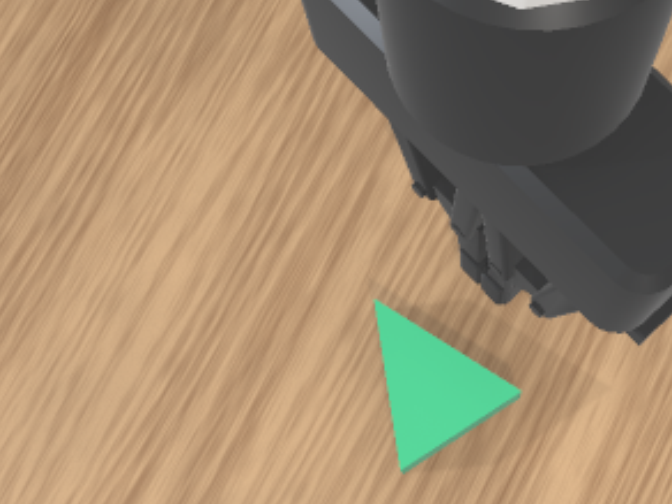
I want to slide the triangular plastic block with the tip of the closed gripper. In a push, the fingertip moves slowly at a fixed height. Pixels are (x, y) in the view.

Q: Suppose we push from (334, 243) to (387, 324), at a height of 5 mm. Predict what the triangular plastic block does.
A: It slides along with almost no turn.
